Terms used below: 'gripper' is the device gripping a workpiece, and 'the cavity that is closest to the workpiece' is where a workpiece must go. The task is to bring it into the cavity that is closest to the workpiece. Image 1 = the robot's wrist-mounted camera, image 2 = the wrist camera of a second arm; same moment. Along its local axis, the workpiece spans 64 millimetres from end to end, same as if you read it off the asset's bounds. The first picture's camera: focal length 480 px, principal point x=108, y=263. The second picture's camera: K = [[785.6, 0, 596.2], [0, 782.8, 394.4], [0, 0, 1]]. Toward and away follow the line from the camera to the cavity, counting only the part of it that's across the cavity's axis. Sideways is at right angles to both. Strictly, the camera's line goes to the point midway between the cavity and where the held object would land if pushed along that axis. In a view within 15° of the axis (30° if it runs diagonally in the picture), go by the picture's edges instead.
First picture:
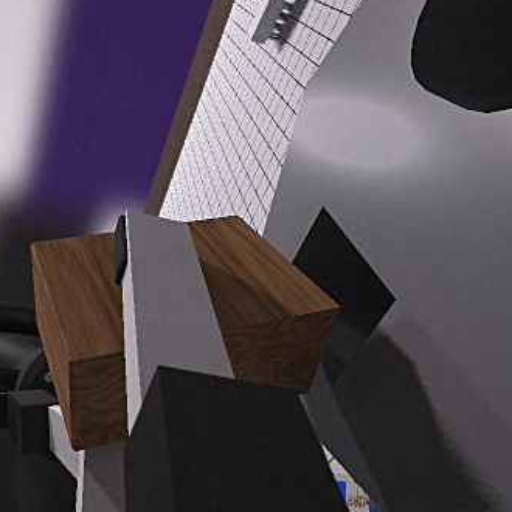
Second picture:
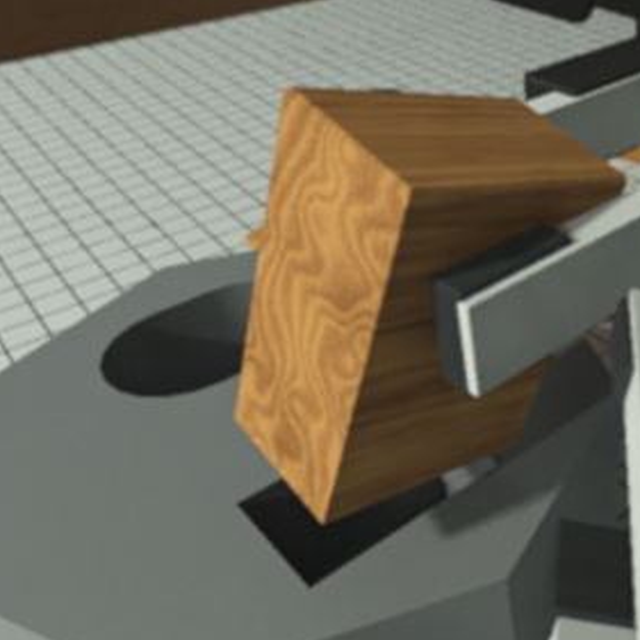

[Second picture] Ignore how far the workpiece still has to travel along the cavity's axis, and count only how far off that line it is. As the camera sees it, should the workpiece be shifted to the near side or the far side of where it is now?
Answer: the far side

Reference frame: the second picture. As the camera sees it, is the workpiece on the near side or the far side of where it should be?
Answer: the near side

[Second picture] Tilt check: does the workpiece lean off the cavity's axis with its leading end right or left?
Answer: left

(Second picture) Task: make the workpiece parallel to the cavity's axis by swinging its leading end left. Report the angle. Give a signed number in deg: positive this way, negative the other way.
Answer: -21

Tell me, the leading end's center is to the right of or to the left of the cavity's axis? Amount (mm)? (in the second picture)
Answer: right, 4.4 mm

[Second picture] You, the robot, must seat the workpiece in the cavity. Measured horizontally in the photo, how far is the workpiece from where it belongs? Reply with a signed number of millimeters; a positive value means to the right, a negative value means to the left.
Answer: +4.4 mm

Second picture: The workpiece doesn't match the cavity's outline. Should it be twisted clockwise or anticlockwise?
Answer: clockwise
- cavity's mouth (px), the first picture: x=327, y=288
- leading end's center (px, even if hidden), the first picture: x=272, y=296
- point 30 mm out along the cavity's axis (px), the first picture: x=229, y=267
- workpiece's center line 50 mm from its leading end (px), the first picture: x=104, y=328
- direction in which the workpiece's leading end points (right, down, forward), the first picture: [0.96, -0.15, 0.26]
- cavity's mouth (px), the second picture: x=373, y=481
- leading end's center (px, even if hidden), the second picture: x=384, y=435
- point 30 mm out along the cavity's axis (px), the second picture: x=344, y=373
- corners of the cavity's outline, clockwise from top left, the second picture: x=235, y=503, x=423, y=397, x=503, y=460, x=309, y=588
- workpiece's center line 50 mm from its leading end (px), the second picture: x=449, y=216
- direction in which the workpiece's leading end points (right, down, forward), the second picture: [-0.36, 0.75, 0.55]
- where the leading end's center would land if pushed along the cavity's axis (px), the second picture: x=397, y=487
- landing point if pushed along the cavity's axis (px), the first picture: x=322, y=307

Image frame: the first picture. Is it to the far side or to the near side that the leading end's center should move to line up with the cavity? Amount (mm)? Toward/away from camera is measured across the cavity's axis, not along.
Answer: near side, 0.4 mm

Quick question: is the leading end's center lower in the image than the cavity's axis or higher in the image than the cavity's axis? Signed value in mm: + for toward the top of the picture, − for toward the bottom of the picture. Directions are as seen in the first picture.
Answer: -5.6
